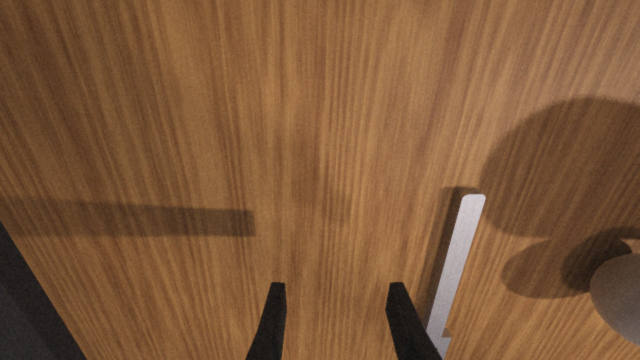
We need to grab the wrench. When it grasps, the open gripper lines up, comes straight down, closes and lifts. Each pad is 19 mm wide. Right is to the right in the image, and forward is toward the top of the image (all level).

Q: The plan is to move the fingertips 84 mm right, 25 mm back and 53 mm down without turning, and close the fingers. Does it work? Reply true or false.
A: true

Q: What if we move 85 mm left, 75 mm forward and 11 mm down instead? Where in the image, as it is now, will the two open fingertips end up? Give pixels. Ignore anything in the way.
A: (60, 142) and (186, 142)

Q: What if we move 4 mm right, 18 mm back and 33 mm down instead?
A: (299, 271) and (377, 271)

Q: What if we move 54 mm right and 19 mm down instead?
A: (387, 266) and (476, 266)
